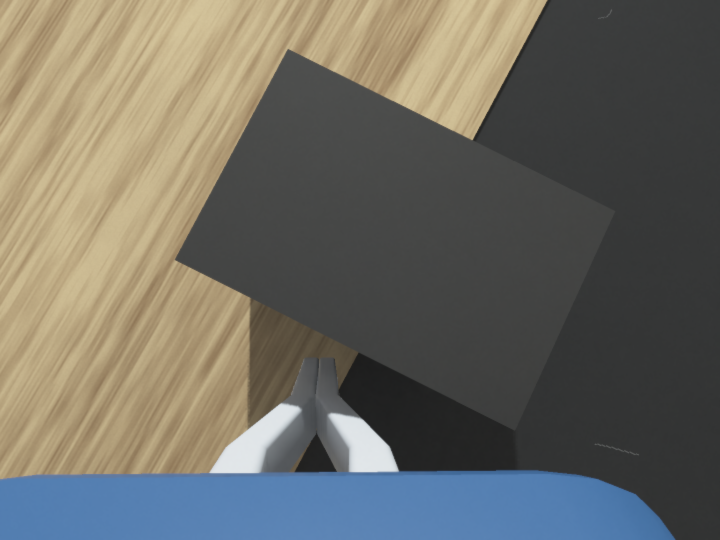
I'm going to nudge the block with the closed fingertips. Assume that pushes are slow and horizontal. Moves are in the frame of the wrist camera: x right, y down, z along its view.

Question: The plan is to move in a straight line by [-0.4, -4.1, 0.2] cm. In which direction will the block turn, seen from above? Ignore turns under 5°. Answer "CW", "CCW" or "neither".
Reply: CW

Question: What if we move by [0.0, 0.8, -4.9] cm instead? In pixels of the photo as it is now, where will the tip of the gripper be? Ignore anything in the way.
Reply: [296, 485]

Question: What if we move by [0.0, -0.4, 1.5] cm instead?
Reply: [324, 355]

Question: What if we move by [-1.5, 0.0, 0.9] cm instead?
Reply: [279, 370]

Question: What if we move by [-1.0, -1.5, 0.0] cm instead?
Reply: [289, 332]
